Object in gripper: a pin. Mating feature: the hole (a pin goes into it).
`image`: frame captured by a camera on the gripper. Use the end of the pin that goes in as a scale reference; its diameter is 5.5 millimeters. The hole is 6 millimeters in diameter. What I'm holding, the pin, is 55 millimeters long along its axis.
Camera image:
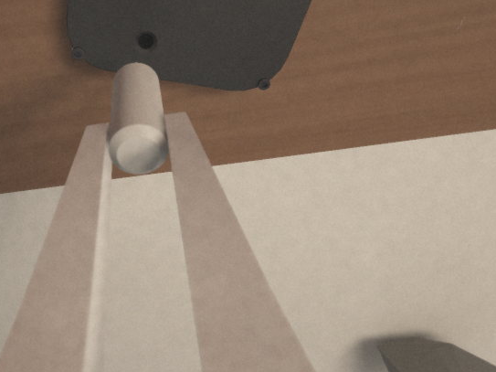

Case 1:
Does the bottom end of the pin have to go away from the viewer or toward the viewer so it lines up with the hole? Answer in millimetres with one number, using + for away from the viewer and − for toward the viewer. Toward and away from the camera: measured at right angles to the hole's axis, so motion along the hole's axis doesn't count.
-2.4
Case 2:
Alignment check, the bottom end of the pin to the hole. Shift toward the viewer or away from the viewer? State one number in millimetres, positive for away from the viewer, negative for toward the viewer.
-2.4
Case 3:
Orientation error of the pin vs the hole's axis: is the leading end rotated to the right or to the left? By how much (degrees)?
0°
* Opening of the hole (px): [145, 42]
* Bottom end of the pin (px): [135, 63]
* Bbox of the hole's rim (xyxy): [137, 34, 154, 50]
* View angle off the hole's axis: 20°
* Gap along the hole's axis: 12.5 mm
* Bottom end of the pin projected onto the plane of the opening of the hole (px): [134, 50]
